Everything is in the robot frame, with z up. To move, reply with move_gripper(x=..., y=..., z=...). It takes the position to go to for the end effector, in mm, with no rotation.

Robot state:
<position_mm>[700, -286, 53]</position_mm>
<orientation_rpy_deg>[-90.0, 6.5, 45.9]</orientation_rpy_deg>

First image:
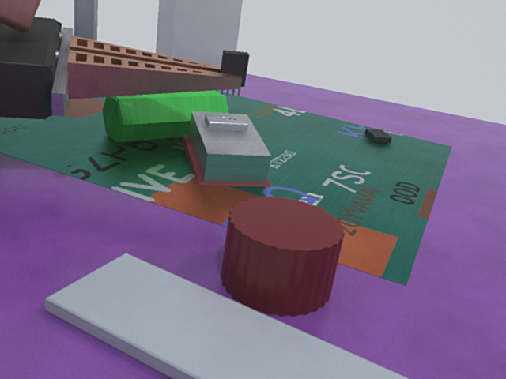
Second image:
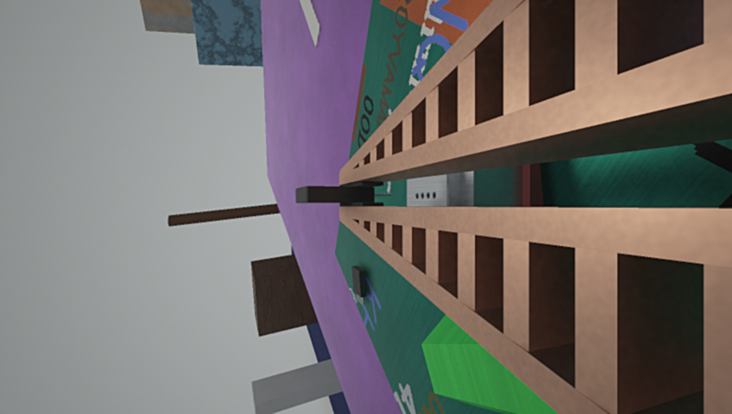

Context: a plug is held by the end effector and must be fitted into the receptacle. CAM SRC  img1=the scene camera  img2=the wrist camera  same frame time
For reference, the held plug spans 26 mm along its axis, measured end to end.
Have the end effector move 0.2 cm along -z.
move_gripper(x=700, y=-286, z=51)
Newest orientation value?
[-90.0, 6.5, 45.9]
